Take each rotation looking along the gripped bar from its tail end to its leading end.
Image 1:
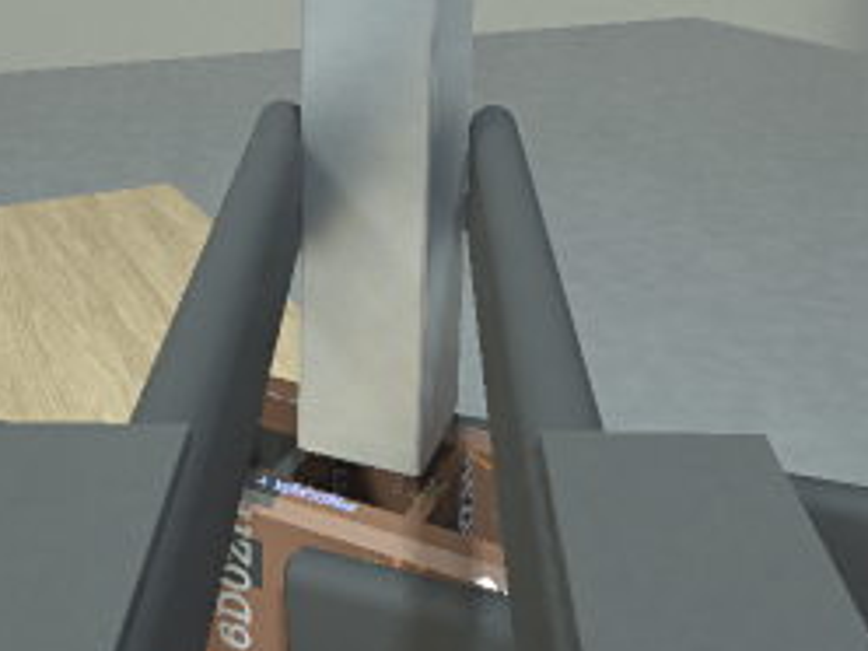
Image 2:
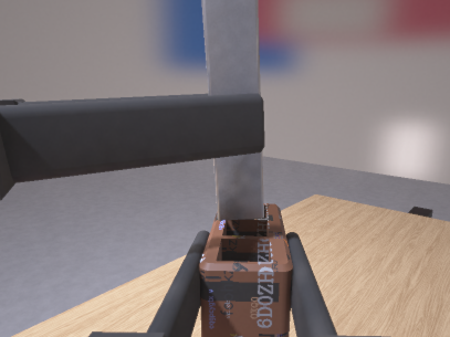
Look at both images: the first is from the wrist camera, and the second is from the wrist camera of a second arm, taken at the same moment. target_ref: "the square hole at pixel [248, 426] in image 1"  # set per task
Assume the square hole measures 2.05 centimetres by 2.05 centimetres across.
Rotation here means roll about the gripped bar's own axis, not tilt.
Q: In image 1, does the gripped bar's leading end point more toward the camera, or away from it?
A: Away
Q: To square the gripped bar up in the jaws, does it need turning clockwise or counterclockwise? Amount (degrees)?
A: 19 deg counterclockwise
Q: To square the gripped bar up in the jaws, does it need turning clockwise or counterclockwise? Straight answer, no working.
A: Counterclockwise
